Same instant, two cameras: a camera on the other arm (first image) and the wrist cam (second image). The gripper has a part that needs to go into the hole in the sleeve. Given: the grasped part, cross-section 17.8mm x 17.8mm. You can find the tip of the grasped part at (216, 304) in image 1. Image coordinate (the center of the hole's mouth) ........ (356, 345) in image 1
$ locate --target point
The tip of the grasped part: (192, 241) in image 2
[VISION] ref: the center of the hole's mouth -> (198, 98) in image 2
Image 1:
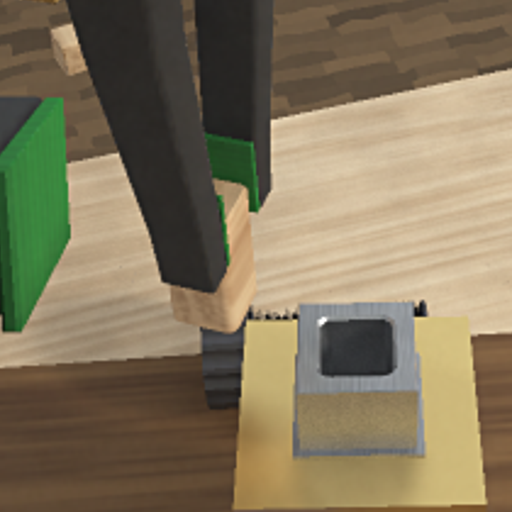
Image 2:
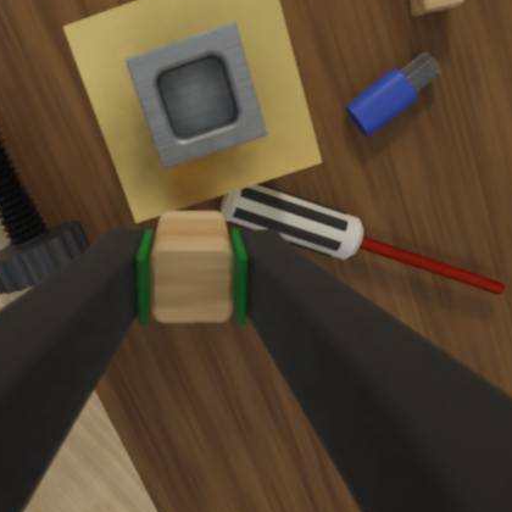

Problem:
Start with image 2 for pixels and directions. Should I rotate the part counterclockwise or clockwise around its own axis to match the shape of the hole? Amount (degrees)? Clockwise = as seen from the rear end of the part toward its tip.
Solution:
counterclockwise, 18.4°

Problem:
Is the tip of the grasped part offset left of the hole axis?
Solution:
yes

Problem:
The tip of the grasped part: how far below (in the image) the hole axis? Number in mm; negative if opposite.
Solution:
38.5

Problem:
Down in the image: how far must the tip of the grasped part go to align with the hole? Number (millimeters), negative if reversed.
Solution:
-38.5
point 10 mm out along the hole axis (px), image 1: (355, 318)
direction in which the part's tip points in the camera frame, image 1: [0.03, 0.76, 0.65]
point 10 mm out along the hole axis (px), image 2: (198, 98)
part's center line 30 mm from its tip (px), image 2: (192, 276)
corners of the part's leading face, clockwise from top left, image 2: (162, 213), (221, 213), (220, 269), (163, 269)
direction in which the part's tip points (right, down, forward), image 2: [-0.02, -0.28, 0.96]
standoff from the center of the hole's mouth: 1.3 mm
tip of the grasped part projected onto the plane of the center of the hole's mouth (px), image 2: (192, 240)
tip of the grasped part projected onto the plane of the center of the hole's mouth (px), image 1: (216, 308)
